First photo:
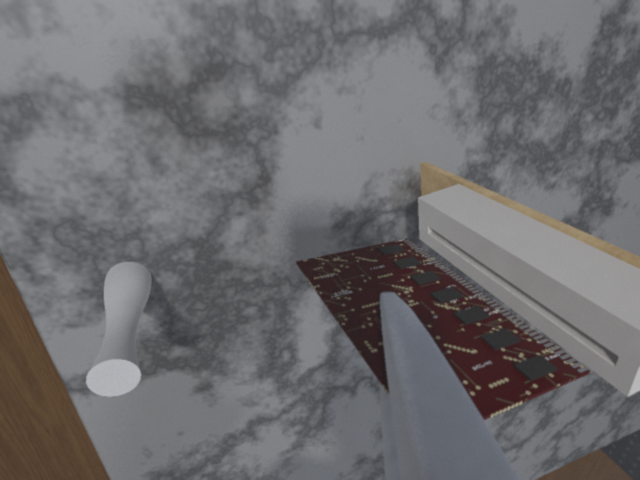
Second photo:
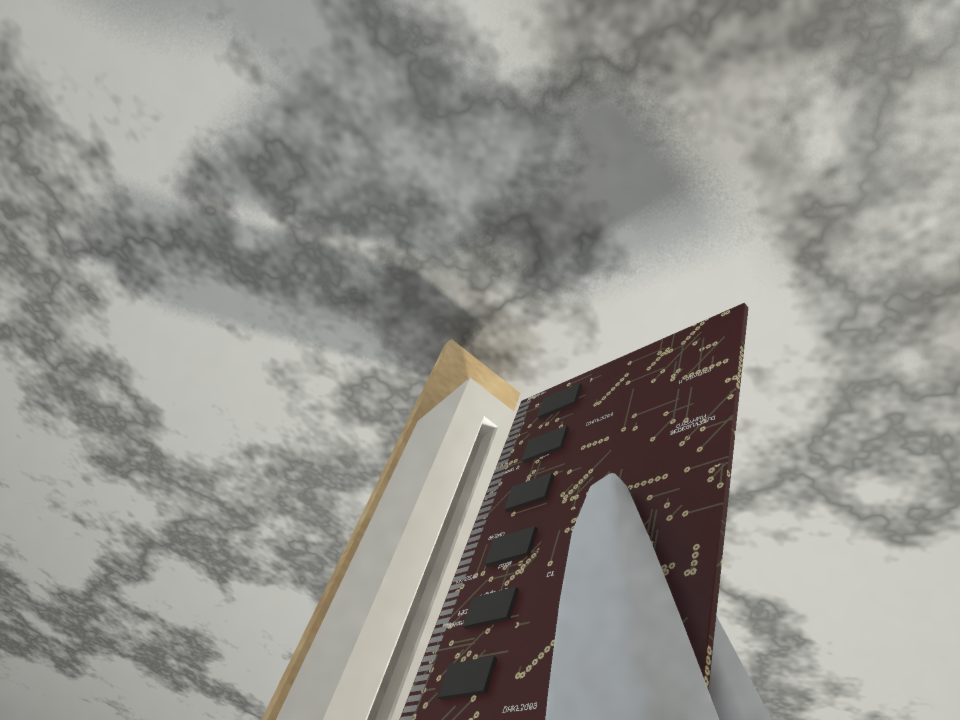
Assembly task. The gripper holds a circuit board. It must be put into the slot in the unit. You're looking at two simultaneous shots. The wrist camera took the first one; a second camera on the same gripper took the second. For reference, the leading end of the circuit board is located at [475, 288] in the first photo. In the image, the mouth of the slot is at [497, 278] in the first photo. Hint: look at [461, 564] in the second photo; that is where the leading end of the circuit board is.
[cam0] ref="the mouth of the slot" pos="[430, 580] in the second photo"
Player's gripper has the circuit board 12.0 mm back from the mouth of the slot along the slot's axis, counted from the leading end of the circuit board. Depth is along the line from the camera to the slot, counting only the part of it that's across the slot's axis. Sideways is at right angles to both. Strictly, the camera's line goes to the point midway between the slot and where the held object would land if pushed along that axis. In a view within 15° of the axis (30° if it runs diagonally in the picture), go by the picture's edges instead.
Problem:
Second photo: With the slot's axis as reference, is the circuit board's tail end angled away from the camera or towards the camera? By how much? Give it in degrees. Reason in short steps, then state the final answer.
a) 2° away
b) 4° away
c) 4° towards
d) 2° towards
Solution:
If it were straight, the circuit board would be seen about 41° from end-on
It's seen about 45° from end-on
Its tail end leans 45 - 41 = 4° away from the camera, so its leading end points towards the camera
Answer: b
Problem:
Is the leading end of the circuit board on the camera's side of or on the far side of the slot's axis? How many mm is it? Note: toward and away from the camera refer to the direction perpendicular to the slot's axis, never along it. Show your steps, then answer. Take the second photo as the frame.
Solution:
The second photo: leading end at [461, 564], slot at [430, 580]
The first photo: leading end at [475, 288], slot at [497, 278]
Let g be the gap along the axis, d the offset away from the second photo's camera, and s the offset downward in the second photo
s ≈ 0.4 mm
In the second photo it looks 7.1 mm out along the axis: 0.63 g + 0.78 d = 7.1
In the first photo it looks 0.5 mm across the axis (down is positive): -0.98 d - 0.18 s = 0.5
Solving: g = 12.0 mm, d = -0.6 mm
Answer: camera's side, 0.6 mm
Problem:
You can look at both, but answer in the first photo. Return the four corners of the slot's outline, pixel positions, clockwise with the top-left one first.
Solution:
[428, 227], [615, 355], [613, 364], [428, 233]
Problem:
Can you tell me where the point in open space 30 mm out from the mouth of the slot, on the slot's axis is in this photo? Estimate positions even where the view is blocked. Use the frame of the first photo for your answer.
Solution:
[437, 302]
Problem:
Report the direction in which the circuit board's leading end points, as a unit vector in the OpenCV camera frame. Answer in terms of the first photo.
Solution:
[0.92, -0.18, 0.34]
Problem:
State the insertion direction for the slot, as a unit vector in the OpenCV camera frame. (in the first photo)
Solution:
[0.92, -0.31, 0.22]
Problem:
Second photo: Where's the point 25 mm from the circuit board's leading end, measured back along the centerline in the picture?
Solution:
[551, 538]
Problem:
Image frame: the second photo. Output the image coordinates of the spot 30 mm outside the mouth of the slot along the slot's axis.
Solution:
[515, 531]
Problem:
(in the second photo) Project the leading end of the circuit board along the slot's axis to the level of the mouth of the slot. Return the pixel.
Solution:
[429, 583]
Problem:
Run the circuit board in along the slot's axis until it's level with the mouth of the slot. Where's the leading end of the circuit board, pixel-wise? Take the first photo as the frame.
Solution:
[498, 279]
